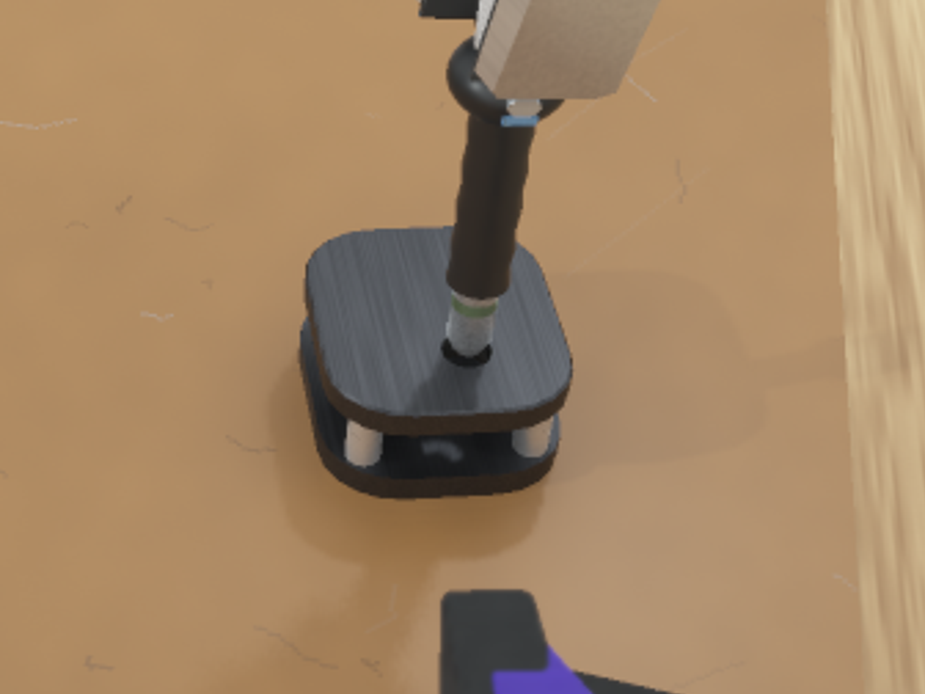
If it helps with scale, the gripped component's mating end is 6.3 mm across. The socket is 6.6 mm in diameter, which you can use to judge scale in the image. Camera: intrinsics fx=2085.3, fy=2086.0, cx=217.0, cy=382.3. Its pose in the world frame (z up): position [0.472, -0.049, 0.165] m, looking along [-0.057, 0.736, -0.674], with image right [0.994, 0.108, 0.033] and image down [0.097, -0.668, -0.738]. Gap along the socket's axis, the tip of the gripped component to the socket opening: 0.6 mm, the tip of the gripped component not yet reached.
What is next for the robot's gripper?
It's lined up and straight, so guide it straight in.
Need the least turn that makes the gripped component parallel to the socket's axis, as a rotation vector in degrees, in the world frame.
[0, 0, 0]
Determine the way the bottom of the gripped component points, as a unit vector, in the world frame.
[0.00, 0.00, -1.00]
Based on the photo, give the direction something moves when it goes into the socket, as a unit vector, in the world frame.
[0.00, 0.00, -1.00]
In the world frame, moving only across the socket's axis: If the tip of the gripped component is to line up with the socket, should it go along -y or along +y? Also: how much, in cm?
0.01 cm +y
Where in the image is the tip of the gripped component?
(467, 347)
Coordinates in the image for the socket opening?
(466, 350)
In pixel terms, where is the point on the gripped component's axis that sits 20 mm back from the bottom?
(484, 234)
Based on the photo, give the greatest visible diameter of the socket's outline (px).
47
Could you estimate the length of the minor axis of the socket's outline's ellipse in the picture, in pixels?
31
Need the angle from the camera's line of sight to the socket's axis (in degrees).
49.2
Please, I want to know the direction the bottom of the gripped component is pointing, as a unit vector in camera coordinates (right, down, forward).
[-0.03, 0.74, 0.68]
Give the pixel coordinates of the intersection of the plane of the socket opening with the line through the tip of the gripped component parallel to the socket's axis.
(466, 350)
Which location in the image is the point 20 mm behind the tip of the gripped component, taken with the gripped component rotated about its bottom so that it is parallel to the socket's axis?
(484, 233)
